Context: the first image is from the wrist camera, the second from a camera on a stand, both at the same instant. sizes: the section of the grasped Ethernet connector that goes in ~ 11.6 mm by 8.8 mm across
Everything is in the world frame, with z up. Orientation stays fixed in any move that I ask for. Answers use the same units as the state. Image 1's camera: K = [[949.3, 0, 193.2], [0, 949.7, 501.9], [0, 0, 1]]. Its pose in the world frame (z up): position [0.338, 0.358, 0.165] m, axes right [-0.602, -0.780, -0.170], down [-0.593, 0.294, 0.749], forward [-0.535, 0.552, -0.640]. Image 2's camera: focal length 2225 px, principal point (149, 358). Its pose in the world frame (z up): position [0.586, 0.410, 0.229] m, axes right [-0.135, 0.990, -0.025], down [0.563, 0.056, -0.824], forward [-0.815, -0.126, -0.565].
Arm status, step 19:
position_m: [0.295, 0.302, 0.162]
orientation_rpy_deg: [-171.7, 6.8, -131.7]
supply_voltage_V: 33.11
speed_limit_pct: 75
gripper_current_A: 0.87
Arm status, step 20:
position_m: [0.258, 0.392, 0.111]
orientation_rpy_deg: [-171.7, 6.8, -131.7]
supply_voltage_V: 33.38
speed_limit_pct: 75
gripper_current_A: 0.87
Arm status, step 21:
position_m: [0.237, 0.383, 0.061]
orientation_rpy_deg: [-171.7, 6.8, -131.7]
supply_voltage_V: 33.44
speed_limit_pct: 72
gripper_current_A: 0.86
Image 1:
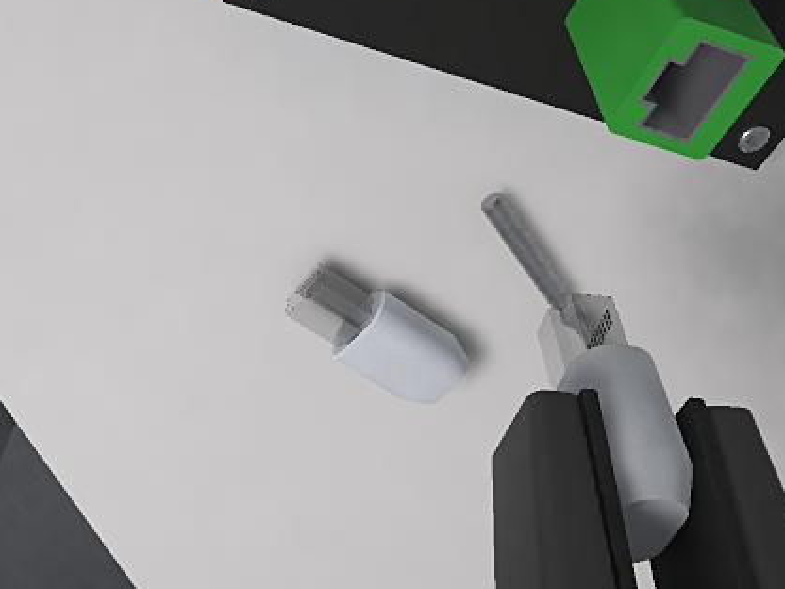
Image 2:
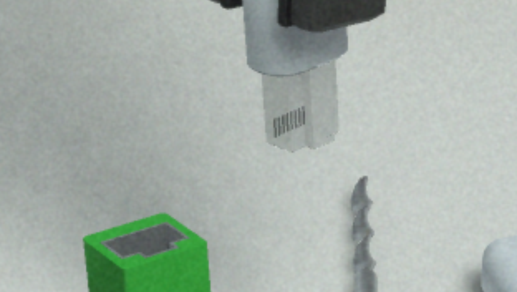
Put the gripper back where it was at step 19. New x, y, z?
[0.295, 0.302, 0.162]
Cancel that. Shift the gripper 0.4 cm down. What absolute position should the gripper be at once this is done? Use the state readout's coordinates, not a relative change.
[0.237, 0.383, 0.057]
